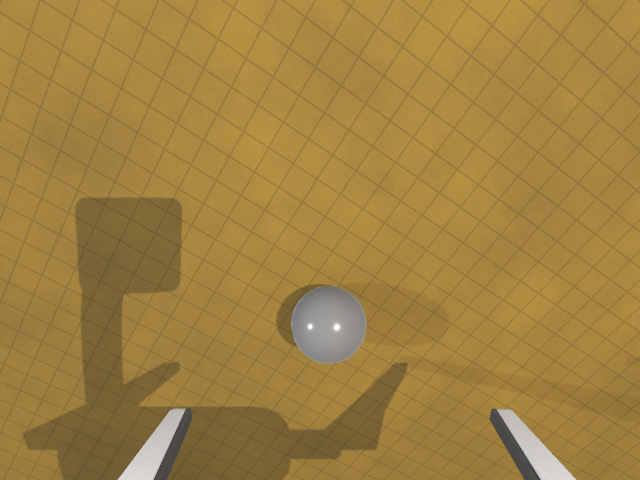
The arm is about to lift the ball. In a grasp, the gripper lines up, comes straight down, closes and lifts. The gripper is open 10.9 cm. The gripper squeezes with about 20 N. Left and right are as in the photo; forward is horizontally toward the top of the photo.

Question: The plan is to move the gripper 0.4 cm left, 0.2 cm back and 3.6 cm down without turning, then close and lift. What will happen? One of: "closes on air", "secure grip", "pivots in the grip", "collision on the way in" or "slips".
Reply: slips

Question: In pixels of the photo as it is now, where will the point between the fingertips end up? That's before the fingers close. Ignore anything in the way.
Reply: [328, 353]

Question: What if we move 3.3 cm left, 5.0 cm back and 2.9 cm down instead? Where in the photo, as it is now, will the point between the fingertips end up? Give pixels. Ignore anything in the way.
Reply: [269, 445]

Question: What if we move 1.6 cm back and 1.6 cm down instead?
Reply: [338, 412]

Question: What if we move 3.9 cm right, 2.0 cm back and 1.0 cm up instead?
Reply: [450, 479]

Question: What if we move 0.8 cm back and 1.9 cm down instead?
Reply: [338, 391]
